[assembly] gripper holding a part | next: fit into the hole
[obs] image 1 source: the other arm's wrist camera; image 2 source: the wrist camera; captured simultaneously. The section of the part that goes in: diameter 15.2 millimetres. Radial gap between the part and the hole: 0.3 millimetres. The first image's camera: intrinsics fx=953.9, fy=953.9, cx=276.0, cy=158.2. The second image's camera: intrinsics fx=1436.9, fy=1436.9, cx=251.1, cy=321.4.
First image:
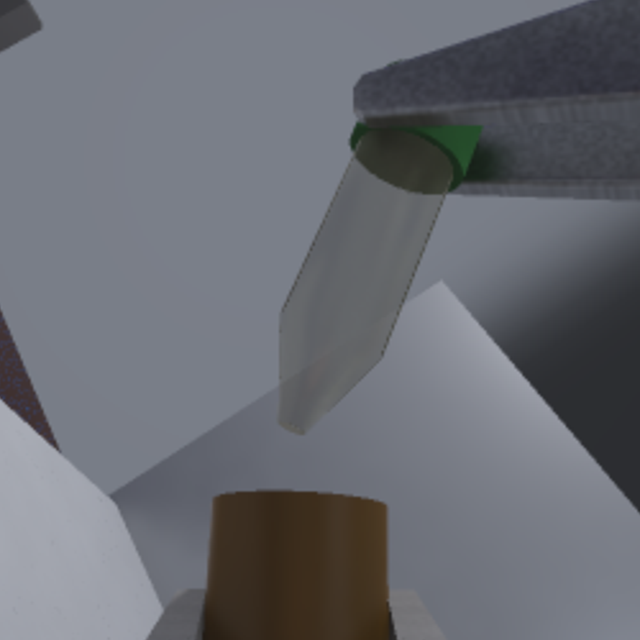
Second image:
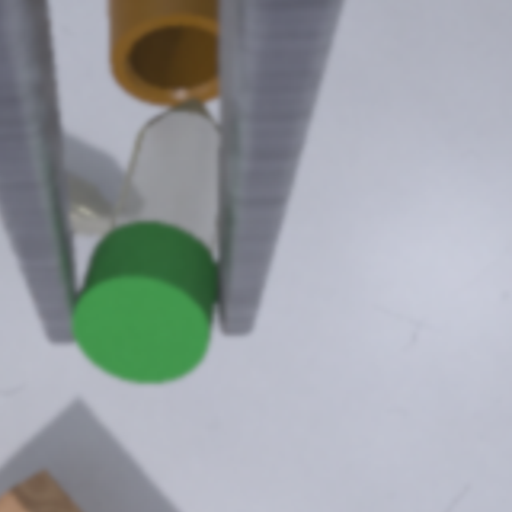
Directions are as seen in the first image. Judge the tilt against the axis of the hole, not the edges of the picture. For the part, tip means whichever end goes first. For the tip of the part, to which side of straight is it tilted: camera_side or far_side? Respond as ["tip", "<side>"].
["tip", "camera_side"]

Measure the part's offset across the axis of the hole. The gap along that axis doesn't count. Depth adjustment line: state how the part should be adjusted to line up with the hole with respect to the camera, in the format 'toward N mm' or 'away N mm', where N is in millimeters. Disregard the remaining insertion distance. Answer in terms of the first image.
away 2 mm

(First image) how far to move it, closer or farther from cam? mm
farther, 2 mm

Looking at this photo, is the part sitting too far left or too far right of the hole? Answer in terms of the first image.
It's sitting too far left.

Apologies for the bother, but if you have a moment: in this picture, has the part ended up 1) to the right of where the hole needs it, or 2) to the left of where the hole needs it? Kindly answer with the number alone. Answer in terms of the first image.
2

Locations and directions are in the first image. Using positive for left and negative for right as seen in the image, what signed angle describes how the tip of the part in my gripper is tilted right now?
21°
